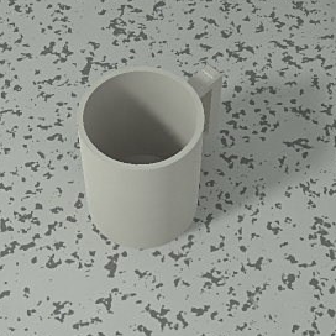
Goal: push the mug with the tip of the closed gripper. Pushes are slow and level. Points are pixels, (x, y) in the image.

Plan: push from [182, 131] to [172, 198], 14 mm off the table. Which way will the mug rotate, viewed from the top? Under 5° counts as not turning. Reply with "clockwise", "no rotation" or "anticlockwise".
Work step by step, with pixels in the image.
In the image, it goes mostly down.
The center of mass is at [149, 160]. Projected to the push's height, it's at [149, 182].
The push's line passes right of the center of mass.
Pushing down, right of the center of mass, turns it clockwise.
Answer: clockwise
